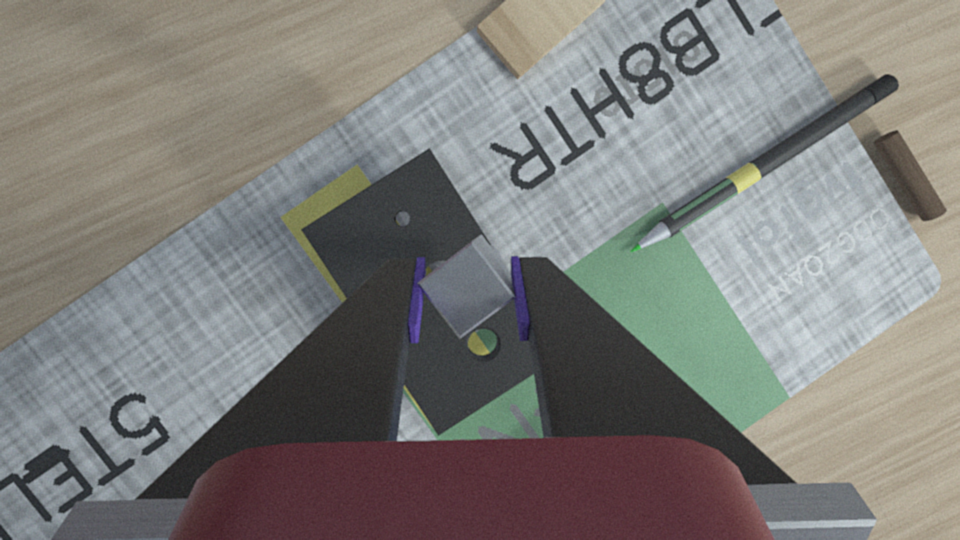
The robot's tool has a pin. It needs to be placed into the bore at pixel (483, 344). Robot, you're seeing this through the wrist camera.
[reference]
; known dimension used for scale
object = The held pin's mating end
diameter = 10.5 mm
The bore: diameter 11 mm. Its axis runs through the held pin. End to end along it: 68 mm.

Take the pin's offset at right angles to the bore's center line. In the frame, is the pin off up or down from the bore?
up
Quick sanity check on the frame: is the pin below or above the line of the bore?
Above
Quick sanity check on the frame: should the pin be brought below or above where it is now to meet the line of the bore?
Below
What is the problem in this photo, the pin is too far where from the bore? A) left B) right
A
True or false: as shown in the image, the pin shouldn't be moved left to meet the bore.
True
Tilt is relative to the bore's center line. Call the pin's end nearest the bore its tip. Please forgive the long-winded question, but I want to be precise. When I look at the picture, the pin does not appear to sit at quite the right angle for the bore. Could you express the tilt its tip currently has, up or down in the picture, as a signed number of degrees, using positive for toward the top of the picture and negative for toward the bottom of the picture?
+2°
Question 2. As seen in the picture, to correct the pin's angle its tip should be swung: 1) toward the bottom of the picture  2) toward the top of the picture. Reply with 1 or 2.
1
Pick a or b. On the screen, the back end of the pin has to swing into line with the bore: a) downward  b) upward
b
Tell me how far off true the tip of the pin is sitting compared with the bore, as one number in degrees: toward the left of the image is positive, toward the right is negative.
-7°
